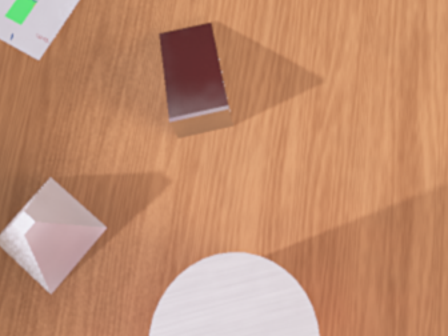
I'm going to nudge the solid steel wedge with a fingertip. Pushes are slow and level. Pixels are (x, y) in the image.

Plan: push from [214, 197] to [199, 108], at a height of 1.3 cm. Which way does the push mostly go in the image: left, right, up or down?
up

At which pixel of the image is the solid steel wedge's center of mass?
[196, 88]

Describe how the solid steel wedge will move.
It slides along with almost no turn.
